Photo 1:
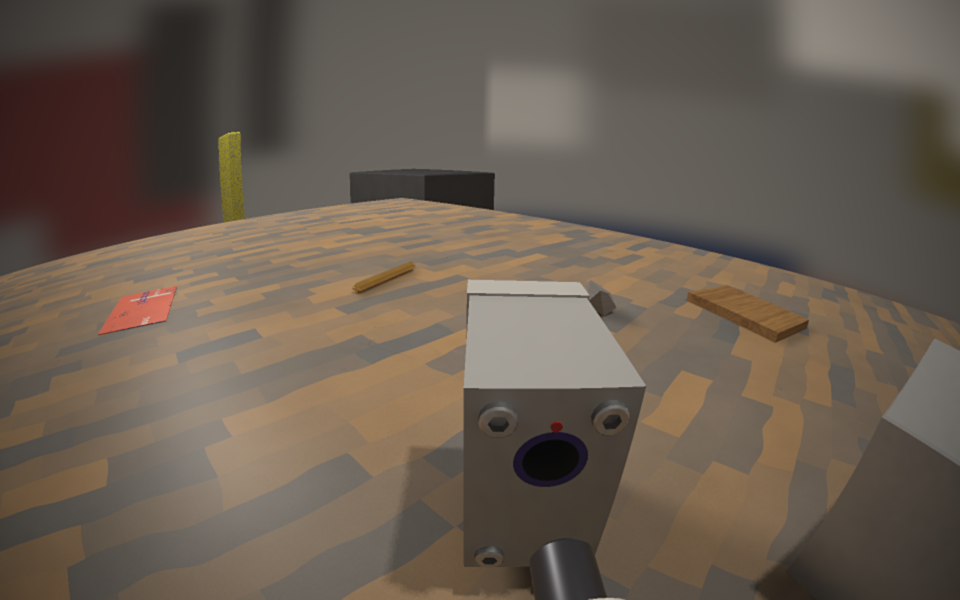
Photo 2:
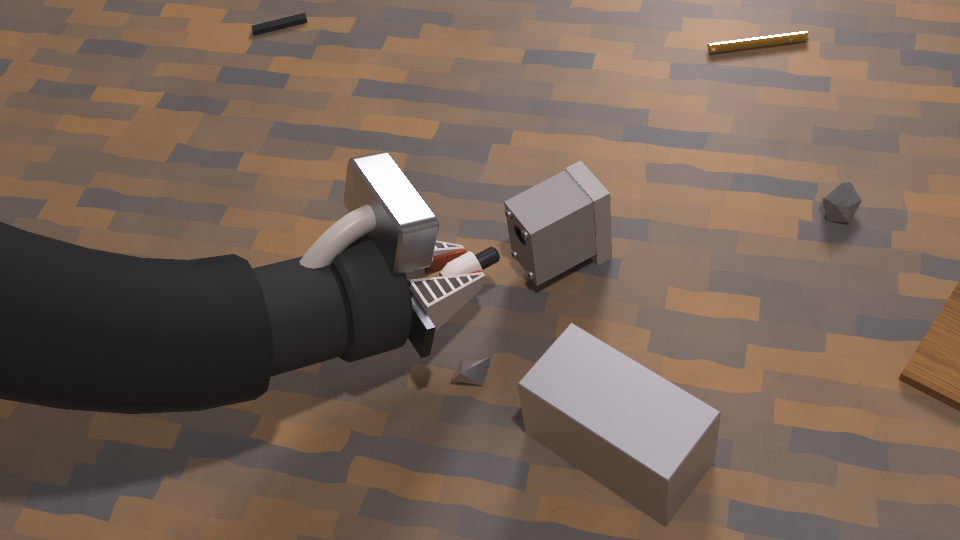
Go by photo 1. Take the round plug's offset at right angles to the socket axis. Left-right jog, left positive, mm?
-1.3 mm

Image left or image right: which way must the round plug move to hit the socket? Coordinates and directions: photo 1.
Image right

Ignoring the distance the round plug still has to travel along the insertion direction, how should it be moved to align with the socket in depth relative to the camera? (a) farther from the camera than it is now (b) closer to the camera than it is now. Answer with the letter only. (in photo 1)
b

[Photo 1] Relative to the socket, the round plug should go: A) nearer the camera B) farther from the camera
A

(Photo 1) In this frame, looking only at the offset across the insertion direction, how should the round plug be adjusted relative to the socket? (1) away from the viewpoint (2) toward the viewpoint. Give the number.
2

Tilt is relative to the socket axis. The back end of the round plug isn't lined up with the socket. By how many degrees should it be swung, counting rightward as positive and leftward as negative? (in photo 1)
-2°

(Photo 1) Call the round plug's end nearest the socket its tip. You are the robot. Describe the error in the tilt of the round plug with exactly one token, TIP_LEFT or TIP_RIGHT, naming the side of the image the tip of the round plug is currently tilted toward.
TIP_LEFT
